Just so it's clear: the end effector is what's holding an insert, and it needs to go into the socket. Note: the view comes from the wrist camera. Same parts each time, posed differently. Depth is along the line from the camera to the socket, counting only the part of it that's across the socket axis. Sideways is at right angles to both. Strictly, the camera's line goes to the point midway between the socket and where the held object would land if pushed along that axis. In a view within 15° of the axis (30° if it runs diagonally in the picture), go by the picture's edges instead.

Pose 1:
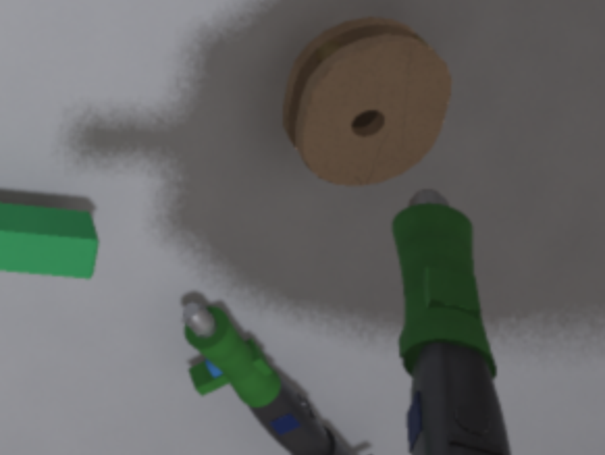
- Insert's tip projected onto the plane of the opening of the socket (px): x=341, y=87

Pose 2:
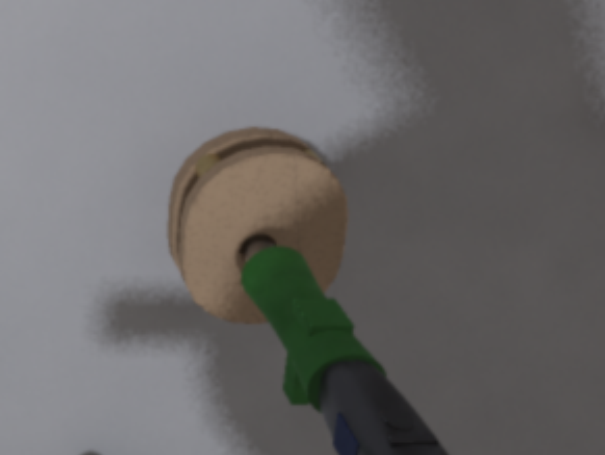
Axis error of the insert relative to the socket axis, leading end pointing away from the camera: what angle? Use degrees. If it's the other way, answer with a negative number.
0
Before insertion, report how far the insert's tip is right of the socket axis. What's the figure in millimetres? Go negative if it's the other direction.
0
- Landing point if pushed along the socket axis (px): x=258, y=249

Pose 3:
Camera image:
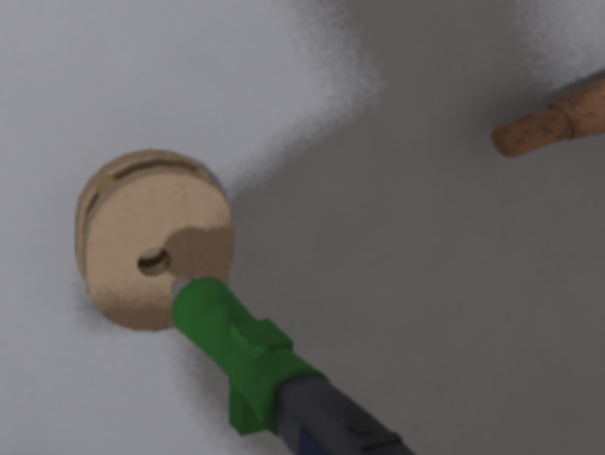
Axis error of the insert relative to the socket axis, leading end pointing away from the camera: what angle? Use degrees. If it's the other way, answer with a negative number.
0
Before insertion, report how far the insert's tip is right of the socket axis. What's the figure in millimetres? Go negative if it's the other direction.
2
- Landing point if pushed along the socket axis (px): x=157, y=244

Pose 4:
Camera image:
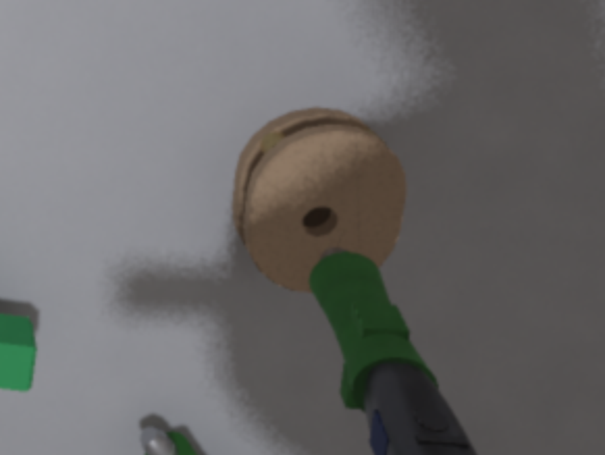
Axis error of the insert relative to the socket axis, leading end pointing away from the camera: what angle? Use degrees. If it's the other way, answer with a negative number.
6
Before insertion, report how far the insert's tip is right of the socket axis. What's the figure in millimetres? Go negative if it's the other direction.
-1
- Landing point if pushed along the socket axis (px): x=306, y=217

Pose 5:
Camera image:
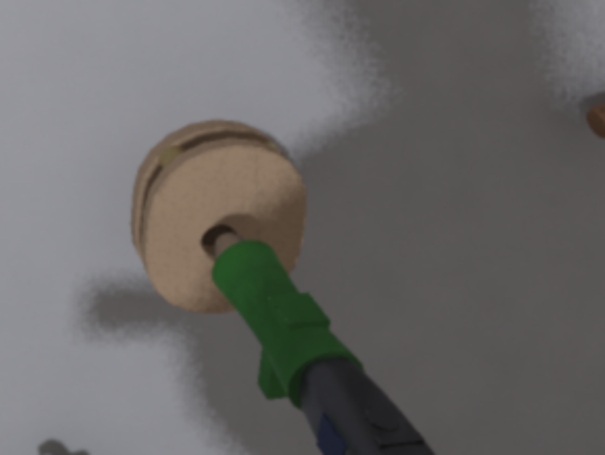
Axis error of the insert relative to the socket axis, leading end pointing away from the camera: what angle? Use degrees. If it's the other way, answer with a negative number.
-3
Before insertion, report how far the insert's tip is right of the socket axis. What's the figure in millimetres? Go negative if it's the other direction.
1
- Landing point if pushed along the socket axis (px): x=220, y=233

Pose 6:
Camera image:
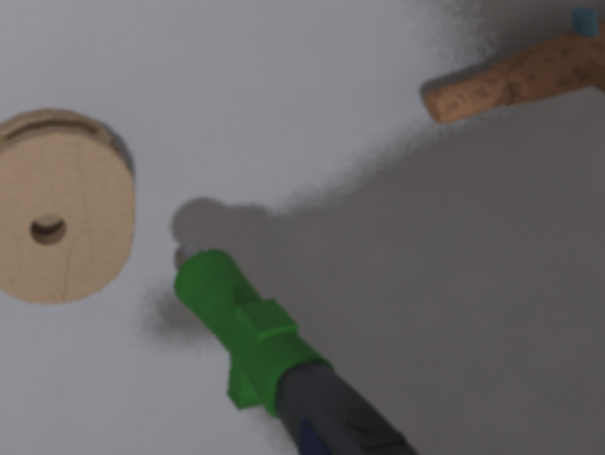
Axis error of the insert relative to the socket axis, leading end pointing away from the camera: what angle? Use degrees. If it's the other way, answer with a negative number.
-5
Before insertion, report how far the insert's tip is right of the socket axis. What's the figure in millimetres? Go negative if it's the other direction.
19
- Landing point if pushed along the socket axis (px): x=177, y=241

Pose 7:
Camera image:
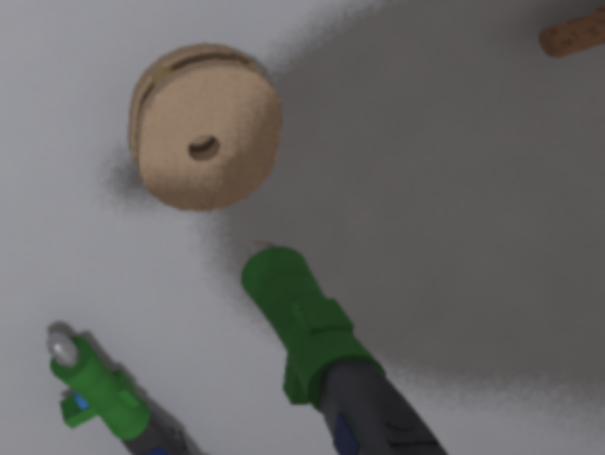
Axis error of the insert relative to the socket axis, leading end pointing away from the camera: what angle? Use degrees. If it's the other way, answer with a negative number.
5
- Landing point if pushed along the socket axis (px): x=205, y=154

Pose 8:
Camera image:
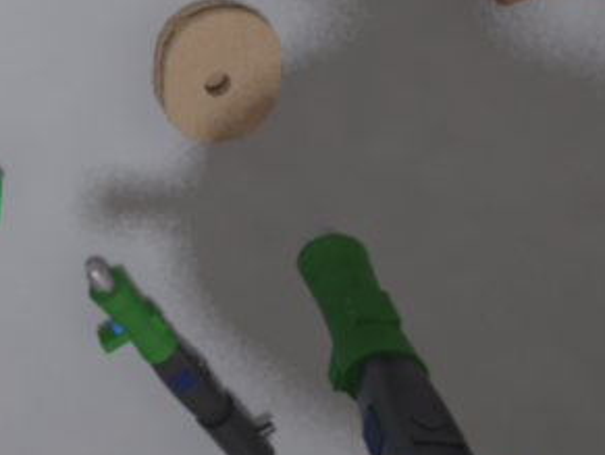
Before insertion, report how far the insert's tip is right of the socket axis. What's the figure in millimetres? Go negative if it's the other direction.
-2
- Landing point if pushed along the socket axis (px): x=195, y=73
